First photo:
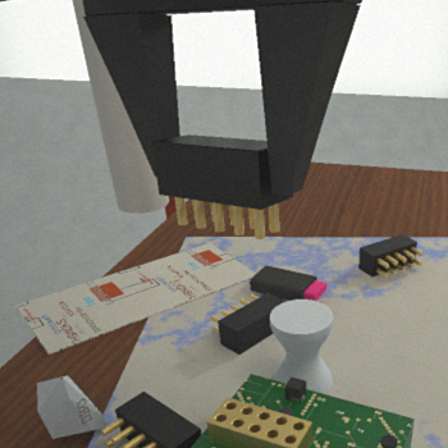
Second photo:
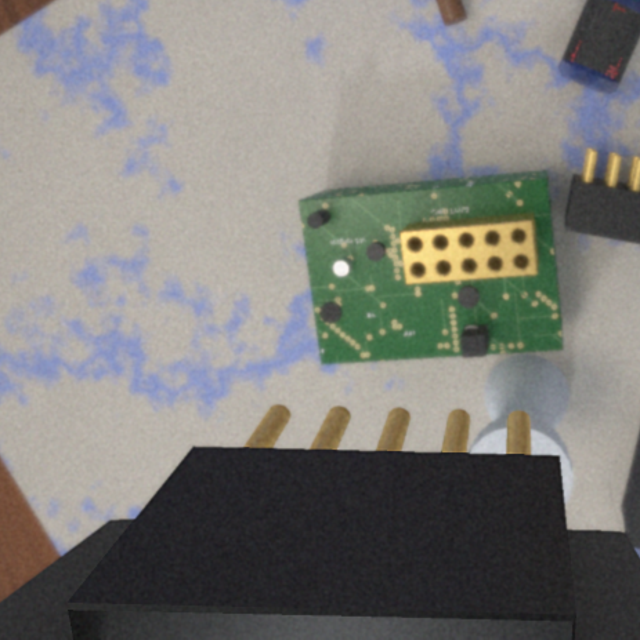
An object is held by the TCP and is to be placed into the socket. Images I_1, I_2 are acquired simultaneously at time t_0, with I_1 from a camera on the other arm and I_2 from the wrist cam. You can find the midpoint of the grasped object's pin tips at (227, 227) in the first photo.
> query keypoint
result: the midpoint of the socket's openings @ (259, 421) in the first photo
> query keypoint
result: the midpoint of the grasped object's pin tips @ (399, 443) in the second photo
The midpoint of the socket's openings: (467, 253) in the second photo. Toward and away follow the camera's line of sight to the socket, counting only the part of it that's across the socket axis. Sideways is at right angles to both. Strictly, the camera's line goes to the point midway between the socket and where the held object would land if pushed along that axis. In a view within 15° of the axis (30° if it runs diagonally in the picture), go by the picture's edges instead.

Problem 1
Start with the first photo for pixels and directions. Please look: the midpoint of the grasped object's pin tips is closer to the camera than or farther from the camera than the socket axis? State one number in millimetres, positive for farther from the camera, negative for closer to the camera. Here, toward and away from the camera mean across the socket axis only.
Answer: 3

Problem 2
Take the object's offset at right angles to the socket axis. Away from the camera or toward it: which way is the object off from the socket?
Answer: away

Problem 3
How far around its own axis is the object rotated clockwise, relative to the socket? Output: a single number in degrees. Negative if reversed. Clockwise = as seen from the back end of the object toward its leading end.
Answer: 8

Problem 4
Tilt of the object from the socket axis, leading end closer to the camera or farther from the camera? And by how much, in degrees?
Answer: 8° closer

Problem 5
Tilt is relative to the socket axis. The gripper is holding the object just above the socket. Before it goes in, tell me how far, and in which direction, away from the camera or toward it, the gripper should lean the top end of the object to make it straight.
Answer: 8 degrees, toward the camera
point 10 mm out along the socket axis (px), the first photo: (257, 403)
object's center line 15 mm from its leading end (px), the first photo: (223, 181)
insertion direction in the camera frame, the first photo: [0.00, 0.82, 0.57]
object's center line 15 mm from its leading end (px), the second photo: (367, 552)
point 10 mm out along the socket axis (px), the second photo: (461, 263)
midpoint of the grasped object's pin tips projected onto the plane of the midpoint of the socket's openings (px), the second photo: (486, 252)
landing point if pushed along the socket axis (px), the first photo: (247, 417)

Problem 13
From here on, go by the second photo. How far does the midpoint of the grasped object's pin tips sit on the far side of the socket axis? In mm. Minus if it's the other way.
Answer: -3

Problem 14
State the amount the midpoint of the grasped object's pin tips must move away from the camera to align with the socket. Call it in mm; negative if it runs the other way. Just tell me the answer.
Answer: 3
